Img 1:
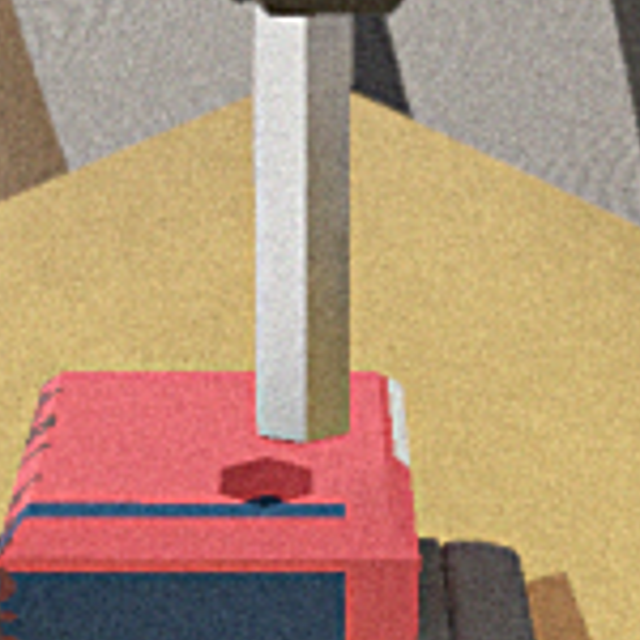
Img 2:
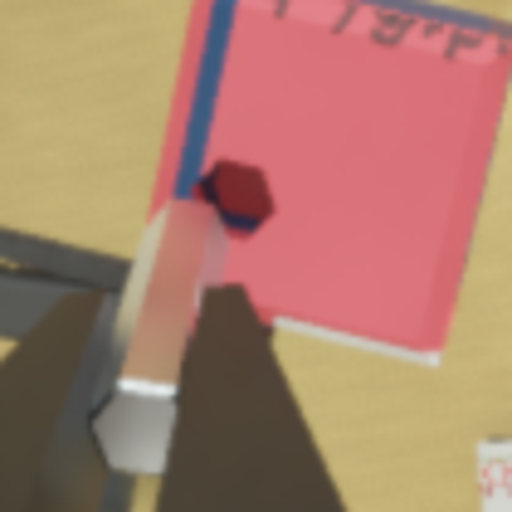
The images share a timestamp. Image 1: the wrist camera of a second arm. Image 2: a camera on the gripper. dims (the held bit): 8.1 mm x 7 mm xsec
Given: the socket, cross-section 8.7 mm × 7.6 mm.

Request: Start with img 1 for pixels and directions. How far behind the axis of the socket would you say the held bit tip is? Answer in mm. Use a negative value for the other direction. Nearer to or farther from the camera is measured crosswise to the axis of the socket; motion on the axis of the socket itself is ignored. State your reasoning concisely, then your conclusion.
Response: Img 1: tip at (302, 431), socket at (265, 481)
Img 2: tip at (187, 235), socket at (233, 199)
Let g be the gap along the axis, d the offset away from img 1's camera, and s the offset to the right in img 1
s ≈ 2.9 mm
In img 1 it looks 3.9 mm out along the axis: 0.88 g + 0.48 d = 3.9
In img 2 it looks -1.1 mm across the axis (right is positive): 0.88 d + 0.48 s = -1.1
Solving: g = 6.0 mm, d = -2.8 mm
=> -2.8
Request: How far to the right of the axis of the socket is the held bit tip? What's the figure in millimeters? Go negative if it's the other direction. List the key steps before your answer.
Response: Tip at (302, 431), socket at (265, 481)
Gap along the axis ≈ 5.9 mm
Pushed straight in, it lands at (302, 497)
Its miss has a component of 36.3 px to the right
Scale that way ≈ 12.49 px/mm
Offset = 36.3 / 12.49 = 2.9 mm
=> 2.9
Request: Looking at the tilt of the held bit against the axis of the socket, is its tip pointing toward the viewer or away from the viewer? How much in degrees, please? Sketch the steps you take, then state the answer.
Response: If it were straight, the held bit would be seen about 63° from end-on
It's seen about 72° from end-on
Its back end leans 72 - 63 = 9° away from the viewer, so its tip points toward the viewer
=> toward, 9°
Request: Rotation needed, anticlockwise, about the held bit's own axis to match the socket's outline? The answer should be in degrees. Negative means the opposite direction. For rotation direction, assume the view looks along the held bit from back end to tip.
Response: -3
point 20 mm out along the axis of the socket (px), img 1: (263, 250)
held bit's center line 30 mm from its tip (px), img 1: (302, 47)
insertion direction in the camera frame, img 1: [0.00, 0.90, 0.43]
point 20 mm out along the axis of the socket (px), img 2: (191, 248)
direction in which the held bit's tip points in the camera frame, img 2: [-0.03, -0.26, 0.97]
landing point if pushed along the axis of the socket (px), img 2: (200, 221)
